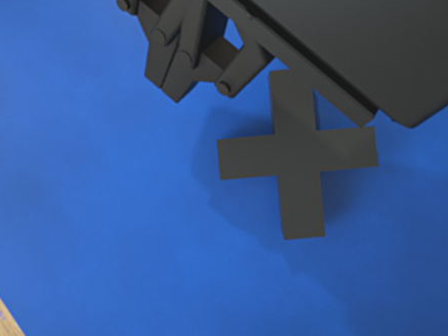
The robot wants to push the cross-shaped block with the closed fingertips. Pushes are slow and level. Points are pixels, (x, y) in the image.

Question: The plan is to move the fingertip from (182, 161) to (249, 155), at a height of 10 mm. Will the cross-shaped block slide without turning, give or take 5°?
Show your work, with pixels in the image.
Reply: In the image, it goes mostly right.
The center of mass is at (295, 152).
The push's line passes through the center of mass.
Pushing right, through the center of mass, slides it with almost no turn.
Answer: Yes
